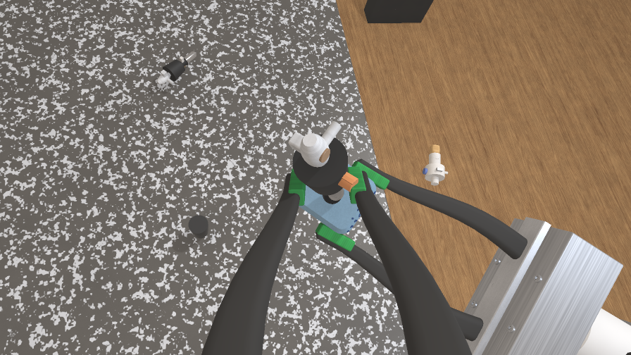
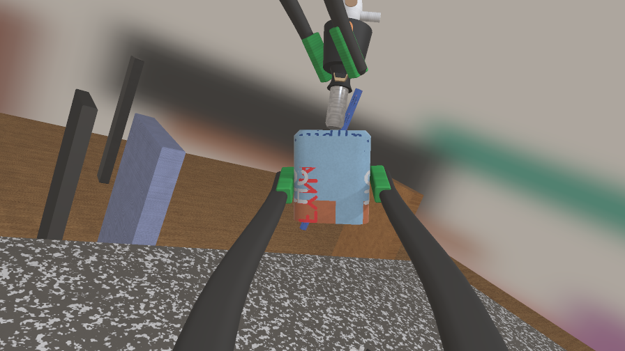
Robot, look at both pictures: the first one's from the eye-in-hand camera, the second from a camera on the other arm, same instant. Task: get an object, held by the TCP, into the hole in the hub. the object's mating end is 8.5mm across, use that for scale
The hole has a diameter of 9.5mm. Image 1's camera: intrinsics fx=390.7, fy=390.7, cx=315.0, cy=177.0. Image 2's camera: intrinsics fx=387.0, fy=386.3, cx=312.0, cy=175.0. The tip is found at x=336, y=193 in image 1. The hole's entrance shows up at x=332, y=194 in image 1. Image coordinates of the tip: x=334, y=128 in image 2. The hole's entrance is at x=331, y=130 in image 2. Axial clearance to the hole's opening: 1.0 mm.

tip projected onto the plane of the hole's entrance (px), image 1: x=336, y=193
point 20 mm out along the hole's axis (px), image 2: x=331, y=86
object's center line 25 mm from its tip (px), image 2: x=341, y=76
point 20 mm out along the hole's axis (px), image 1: x=331, y=191

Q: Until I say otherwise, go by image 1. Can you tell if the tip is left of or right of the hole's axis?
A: right
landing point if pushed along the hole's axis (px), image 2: x=333, y=130

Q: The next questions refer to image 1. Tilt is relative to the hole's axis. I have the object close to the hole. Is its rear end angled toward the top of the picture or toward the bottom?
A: Top

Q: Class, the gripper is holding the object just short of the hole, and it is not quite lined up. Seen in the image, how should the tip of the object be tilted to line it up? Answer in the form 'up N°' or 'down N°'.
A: up 13°
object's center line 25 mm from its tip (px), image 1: x=328, y=178

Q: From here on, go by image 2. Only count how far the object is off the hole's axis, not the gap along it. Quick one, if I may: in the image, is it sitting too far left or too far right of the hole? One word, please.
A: right

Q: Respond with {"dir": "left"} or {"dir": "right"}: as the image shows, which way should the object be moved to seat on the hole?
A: {"dir": "left"}
